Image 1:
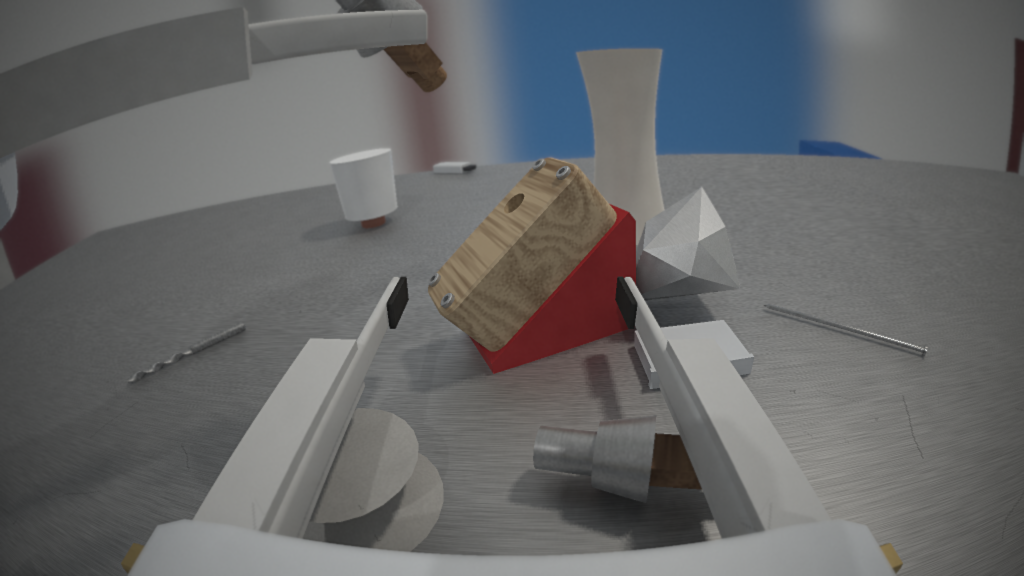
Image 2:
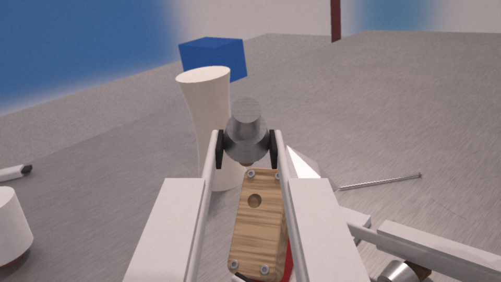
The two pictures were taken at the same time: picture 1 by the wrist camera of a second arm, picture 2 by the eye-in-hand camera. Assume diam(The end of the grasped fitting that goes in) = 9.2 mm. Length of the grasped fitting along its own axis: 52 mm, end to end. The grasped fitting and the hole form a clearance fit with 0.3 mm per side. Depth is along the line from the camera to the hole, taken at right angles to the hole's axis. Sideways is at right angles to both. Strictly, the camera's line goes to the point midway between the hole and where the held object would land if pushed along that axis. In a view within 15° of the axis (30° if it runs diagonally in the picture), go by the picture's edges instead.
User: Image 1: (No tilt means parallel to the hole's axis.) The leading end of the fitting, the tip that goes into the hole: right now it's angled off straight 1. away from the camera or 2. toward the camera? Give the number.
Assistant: 1

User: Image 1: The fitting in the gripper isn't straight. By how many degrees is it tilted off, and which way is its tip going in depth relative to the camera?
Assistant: 18°, tip away from the camera

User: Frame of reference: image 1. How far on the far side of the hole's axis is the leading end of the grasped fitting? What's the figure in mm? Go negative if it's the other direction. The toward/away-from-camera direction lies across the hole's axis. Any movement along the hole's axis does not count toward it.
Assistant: -9

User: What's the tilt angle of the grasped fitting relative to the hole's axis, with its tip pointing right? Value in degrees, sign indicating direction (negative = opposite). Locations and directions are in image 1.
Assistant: -4

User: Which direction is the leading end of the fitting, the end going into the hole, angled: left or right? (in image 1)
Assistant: left

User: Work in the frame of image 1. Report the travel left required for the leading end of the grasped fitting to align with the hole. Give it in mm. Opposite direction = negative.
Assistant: 10

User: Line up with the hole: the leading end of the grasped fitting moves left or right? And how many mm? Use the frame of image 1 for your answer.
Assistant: 10 mm left
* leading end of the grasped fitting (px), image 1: x=435, y=82
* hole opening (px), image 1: x=514, y=203
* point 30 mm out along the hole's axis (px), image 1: x=457, y=147
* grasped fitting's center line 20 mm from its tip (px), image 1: x=396, y=36
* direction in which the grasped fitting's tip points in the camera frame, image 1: [0.48, 0.43, 0.76]
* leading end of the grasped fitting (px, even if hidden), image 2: x=246, y=158
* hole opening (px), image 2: x=254, y=200
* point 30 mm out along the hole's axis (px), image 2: x=239, y=186
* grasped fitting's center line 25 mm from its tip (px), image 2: x=246, y=138
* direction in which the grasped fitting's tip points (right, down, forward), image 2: [0.00, 0.42, 0.91]
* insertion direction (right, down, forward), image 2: [0.31, 0.43, 0.85]
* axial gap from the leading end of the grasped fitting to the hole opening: 52 mm
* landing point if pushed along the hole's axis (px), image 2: x=271, y=189
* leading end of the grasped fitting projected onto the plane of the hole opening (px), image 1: x=541, y=191
